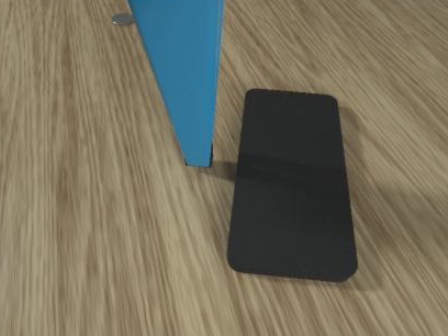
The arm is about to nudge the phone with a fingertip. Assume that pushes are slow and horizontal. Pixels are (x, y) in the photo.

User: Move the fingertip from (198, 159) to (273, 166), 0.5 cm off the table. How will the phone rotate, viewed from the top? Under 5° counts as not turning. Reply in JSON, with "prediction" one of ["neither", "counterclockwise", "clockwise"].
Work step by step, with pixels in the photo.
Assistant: In the photo, it goes mostly right.
The center of mass is at (290, 168).
The push's line passes through the center of mass.
Pushing right, through the center of mass, slides it with almost no turn.
Answer: {"prediction": "neither"}
